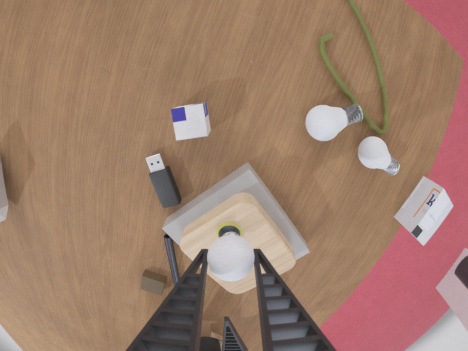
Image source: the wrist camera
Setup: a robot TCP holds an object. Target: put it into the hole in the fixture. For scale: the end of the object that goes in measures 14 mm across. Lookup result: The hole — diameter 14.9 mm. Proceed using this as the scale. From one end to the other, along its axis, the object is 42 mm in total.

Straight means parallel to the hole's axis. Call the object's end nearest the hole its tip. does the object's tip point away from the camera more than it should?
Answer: yes
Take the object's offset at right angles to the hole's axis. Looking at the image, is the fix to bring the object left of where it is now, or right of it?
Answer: The fix is to bring it left.
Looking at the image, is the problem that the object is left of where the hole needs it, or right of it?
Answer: It's right of it.
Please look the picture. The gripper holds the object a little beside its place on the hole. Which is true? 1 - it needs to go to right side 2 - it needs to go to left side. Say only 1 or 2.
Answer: 2
